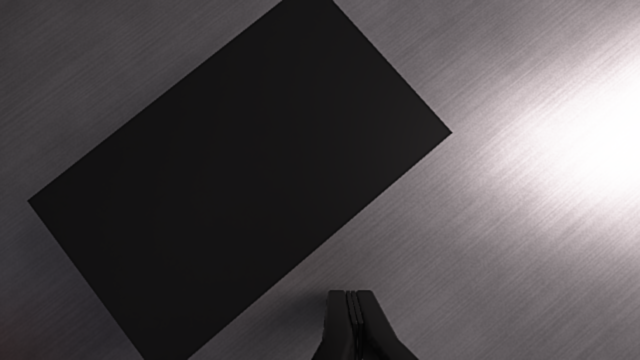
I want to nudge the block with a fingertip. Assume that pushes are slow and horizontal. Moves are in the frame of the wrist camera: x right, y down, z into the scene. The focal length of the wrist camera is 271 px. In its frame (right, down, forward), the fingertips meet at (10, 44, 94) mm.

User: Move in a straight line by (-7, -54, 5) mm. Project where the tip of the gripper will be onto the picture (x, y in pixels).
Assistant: (329, 153)

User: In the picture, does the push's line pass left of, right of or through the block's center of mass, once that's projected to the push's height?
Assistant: Right of it

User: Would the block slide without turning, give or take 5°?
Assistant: No.
